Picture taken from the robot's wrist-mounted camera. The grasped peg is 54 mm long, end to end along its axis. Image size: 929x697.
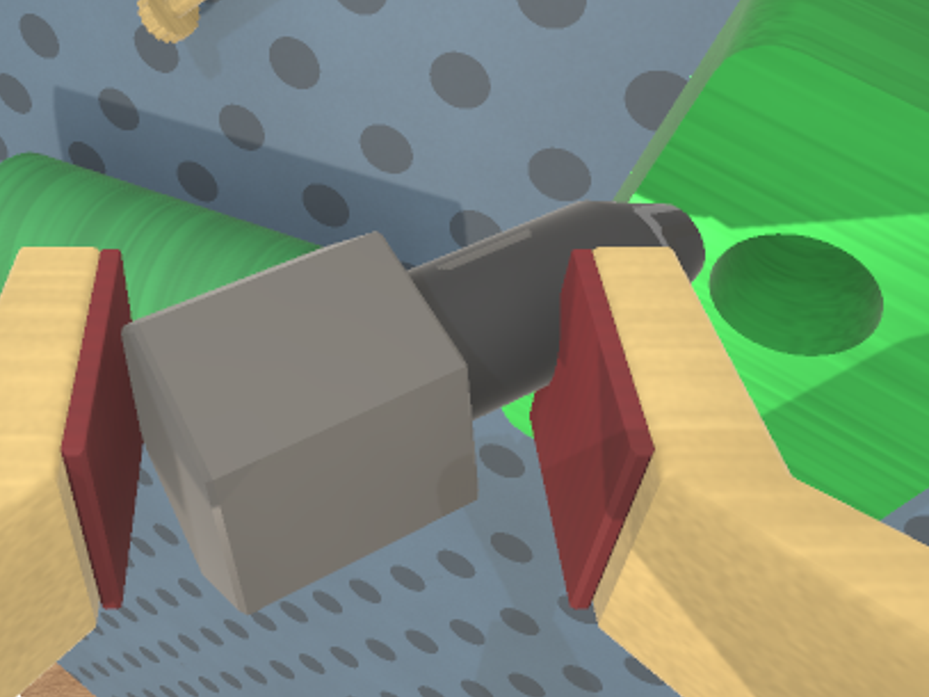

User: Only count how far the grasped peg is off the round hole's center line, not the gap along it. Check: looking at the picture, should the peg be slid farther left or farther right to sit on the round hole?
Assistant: Farther right
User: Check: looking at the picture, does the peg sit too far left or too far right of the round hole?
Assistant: Too far left
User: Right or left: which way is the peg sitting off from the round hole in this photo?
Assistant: left
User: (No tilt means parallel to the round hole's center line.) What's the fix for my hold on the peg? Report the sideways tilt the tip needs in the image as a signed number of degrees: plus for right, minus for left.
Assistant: -33°
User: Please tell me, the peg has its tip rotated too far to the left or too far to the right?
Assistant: Too far to the right.
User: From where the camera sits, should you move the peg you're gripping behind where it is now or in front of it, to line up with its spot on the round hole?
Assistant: Behind
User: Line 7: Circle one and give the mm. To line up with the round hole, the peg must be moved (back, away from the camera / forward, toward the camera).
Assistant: Back, away from the camera, 7.4 mm
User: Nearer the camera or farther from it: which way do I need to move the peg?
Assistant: Farther from it.
